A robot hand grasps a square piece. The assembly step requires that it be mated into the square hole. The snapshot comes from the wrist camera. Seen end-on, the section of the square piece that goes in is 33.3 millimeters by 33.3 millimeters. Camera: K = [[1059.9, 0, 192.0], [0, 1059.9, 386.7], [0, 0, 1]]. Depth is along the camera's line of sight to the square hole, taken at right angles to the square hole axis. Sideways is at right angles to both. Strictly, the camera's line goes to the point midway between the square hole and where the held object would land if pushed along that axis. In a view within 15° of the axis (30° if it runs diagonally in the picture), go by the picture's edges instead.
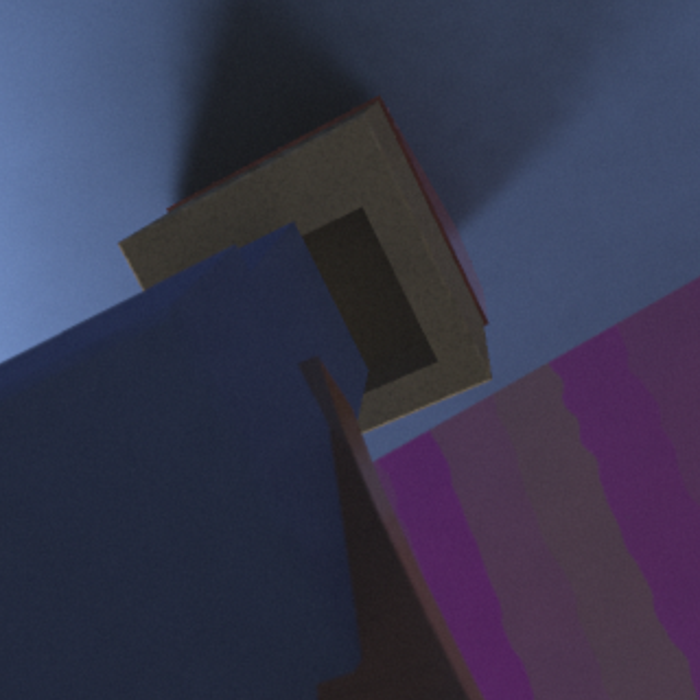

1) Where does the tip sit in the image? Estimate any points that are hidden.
(257, 331)
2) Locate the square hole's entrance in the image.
(321, 321)
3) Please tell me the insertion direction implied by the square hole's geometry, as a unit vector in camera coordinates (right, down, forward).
[0.22, -0.30, 0.93]
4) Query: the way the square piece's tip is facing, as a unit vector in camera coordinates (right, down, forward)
[0.21, -0.29, 0.93]
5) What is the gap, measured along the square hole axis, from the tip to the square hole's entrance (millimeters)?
1.6 mm
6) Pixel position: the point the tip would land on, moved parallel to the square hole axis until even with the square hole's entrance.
(258, 329)
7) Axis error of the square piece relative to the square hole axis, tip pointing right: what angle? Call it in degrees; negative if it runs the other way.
0
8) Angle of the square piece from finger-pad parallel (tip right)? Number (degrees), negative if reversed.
0
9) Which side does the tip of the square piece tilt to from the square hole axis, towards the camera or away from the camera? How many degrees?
0°
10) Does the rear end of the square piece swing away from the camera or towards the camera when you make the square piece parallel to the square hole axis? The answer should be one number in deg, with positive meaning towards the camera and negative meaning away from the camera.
0
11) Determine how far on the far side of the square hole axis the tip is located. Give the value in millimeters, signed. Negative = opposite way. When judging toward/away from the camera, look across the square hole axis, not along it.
7.7
